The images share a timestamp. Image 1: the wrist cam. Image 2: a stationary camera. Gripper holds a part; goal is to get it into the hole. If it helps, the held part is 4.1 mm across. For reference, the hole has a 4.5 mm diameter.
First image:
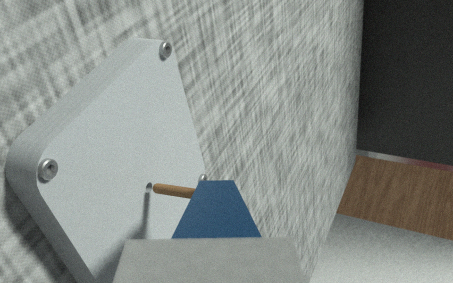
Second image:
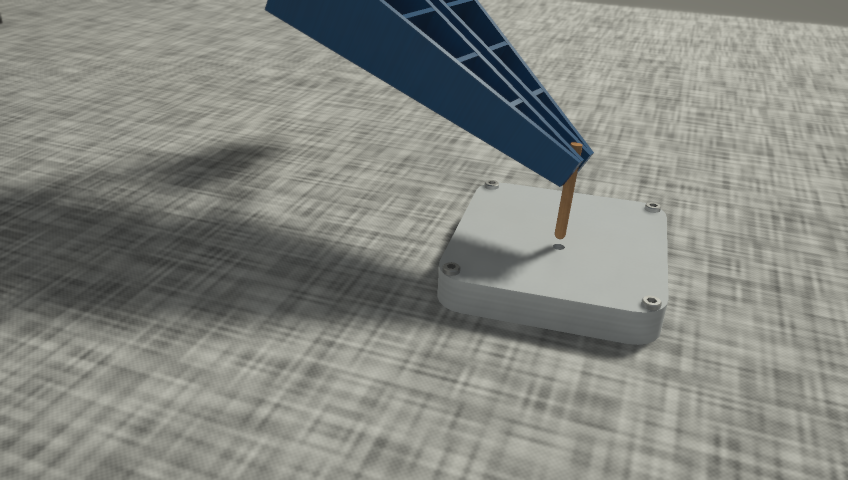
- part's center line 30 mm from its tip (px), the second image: x=573, y=161
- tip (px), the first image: x=153, y=187
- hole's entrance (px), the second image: x=558, y=246
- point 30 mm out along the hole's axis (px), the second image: x=568, y=171
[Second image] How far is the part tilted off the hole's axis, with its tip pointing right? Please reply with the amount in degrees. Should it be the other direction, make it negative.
-2.5
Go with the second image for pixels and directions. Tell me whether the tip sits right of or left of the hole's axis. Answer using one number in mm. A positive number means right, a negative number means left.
0
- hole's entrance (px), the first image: x=148, y=187
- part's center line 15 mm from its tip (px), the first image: x=185, y=192
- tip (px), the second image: x=559, y=238
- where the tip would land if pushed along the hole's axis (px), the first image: x=147, y=186
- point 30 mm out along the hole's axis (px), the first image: x=215, y=205
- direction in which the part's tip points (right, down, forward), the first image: [-0.89, -0.08, 0.45]
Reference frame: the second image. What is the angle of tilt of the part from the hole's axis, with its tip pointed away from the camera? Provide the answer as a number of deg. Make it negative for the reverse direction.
-4.9
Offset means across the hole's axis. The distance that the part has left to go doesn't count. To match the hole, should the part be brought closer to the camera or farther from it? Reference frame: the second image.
Closer
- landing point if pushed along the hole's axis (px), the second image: x=558, y=245
